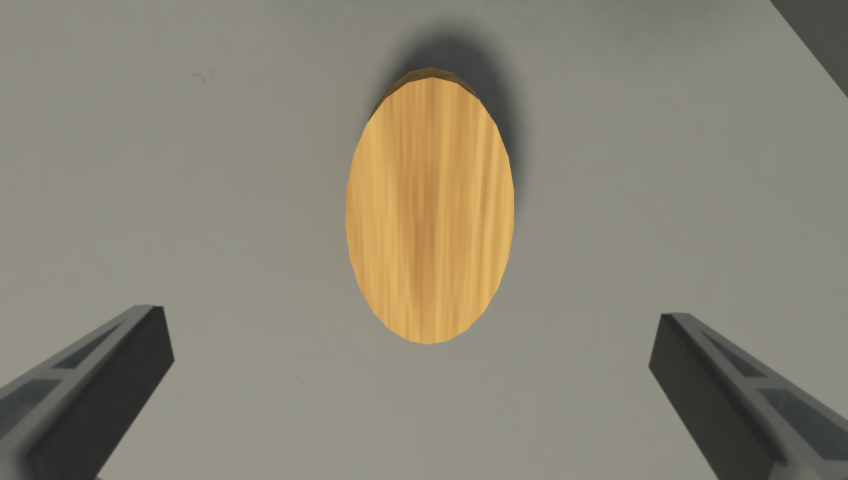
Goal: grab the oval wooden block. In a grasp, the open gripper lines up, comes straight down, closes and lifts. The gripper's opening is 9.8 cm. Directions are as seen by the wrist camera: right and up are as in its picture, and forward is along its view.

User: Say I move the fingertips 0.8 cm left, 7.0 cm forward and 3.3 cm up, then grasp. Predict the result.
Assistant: The fingers miss it, and close on air.
